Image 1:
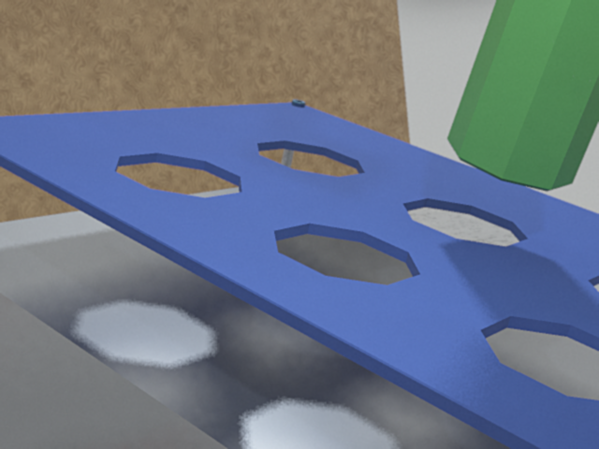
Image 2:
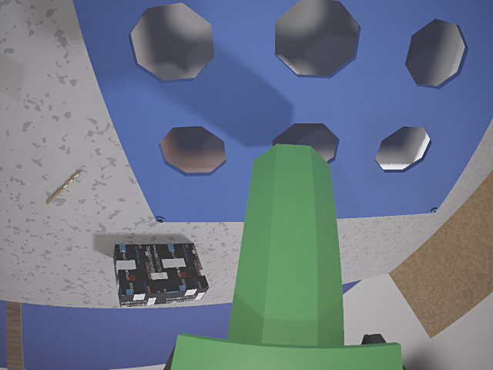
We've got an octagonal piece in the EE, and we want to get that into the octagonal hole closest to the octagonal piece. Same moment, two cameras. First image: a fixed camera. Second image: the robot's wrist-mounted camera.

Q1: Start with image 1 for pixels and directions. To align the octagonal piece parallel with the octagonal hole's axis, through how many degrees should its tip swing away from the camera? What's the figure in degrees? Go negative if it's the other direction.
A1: -4
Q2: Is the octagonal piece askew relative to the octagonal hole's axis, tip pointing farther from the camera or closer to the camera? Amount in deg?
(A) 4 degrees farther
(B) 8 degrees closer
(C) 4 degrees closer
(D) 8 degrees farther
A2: A
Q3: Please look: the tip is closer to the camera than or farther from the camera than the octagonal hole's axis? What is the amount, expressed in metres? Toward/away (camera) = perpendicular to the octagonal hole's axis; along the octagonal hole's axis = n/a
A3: closer, 0.0116 m
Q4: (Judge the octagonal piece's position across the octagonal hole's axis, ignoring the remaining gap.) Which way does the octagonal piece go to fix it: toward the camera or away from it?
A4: Away from the camera, 11.6 mm.
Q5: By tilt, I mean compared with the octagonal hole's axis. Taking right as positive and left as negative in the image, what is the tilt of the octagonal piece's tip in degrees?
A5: -5°
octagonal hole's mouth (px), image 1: [464, 220]
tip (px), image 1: [507, 164]
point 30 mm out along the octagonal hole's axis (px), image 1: [487, 137]
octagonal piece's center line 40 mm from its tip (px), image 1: [553, 45]
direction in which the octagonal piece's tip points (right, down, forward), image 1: [-0.26, 0.88, 0.39]
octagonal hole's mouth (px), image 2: [305, 150]
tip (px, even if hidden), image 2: [290, 172]
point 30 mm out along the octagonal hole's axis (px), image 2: [313, 187]
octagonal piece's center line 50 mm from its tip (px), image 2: [289, 257]
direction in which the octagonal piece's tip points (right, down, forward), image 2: [0.11, -0.72, 0.68]
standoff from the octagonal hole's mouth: 0.0254 m
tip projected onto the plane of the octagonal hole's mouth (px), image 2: [285, 141]
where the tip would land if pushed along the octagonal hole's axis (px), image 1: [486, 237]
